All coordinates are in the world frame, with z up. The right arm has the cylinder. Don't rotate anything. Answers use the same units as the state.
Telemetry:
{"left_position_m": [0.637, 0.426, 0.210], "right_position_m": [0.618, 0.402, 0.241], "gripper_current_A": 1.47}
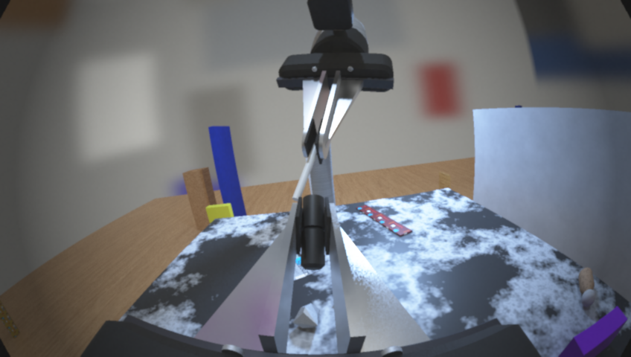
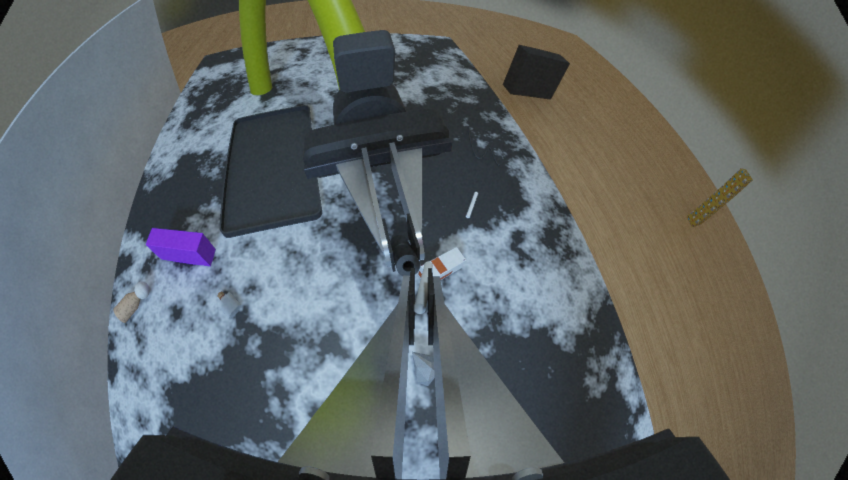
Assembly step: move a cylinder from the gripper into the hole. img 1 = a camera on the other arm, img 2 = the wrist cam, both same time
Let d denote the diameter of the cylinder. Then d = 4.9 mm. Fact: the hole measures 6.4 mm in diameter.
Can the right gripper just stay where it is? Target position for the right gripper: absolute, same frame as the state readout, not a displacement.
[0.618, 0.402, 0.241]
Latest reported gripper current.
1.47 A
